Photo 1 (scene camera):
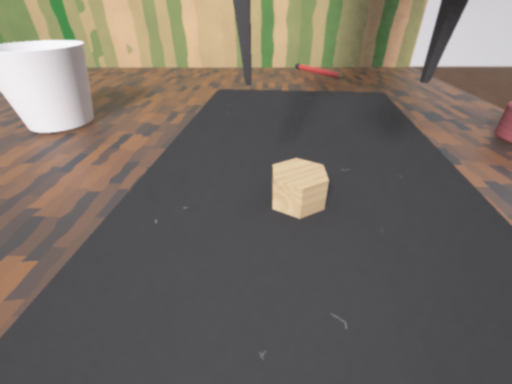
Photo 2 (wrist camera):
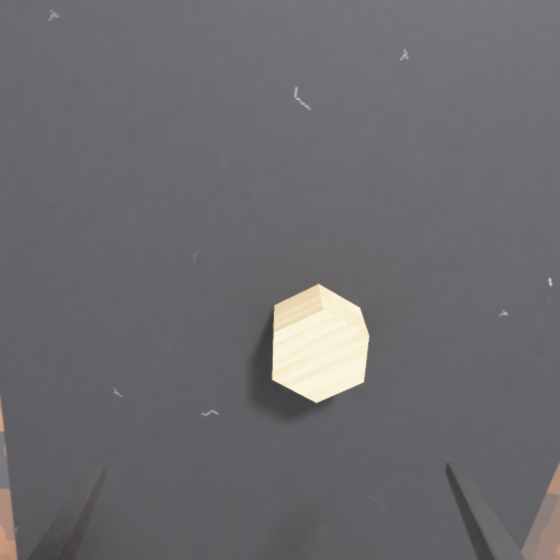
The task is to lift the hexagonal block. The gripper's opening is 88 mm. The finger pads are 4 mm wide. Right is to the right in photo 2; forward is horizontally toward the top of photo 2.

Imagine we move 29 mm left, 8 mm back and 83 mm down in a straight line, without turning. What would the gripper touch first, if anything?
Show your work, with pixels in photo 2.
Path of the gripper's tip: (276, 467) to (207, 338)
Height above the table: 74 mm to -8 mm
After 57 mm, a finger hits the hexagonal block at (354, 376).
Answer: The hexagonal block
